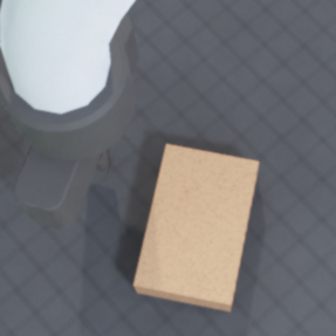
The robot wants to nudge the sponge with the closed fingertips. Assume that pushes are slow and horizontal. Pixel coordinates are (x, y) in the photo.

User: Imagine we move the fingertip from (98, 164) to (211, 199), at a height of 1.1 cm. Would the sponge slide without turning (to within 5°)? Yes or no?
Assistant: No
